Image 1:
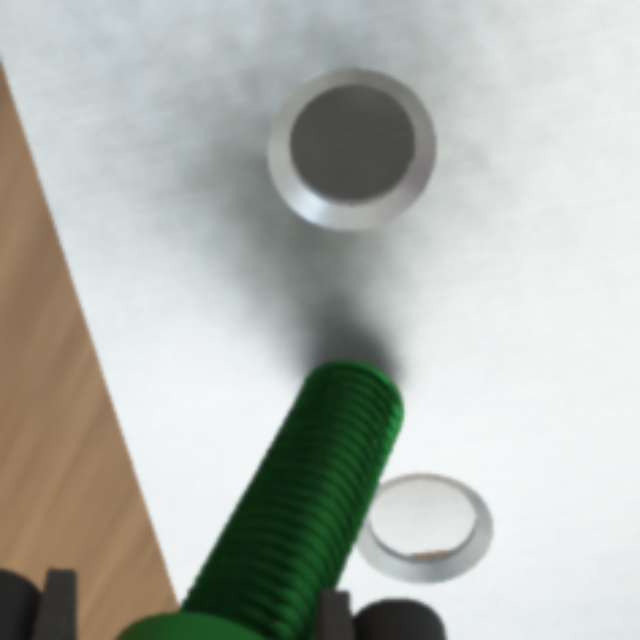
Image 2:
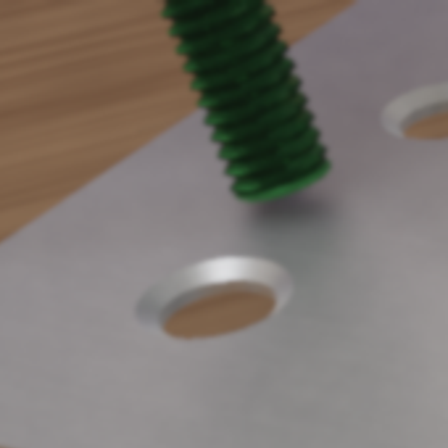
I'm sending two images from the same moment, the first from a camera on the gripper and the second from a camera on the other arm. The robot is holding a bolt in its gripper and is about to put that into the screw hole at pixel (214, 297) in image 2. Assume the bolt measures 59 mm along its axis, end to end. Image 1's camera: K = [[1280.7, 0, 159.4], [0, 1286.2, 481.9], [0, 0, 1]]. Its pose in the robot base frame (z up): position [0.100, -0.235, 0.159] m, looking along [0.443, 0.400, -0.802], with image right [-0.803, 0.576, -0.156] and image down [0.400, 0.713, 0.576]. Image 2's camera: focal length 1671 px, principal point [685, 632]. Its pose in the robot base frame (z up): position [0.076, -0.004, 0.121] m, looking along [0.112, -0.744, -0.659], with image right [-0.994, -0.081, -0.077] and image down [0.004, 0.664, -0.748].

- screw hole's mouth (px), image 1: [422, 530]
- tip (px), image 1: [352, 405]
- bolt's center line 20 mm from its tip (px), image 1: [302, 509]
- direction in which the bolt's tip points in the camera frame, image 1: [0.36, -0.55, 0.75]
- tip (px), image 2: [284, 182]
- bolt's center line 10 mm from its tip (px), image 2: [250, 95]
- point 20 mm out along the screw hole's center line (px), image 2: [159, 114]
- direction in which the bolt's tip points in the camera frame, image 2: [0.24, 0.81, 0.54]
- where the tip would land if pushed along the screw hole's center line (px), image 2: [289, 204]
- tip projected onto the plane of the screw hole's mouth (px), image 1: [353, 392]
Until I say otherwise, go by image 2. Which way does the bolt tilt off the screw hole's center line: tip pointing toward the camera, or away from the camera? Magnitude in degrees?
toward, 10 degrees
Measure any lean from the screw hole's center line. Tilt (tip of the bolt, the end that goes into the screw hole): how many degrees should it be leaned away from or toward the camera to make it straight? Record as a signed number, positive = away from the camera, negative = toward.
10°
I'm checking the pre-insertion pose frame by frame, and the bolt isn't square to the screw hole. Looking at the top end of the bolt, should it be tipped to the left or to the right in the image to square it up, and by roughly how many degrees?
To the right, about 7°
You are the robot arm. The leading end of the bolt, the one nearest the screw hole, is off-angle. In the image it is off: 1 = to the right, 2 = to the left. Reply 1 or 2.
1
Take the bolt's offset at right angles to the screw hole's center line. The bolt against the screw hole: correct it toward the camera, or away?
toward the camera
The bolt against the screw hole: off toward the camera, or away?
away
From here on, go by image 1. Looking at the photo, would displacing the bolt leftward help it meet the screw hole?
No
